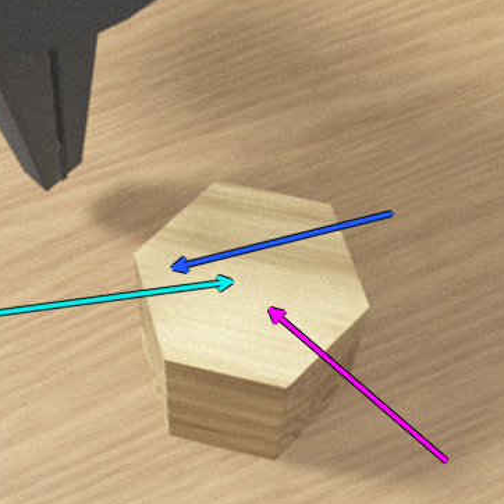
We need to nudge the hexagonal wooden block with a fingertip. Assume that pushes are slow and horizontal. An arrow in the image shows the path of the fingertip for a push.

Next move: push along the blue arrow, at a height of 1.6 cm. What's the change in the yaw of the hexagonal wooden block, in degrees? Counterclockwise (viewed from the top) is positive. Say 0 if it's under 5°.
53
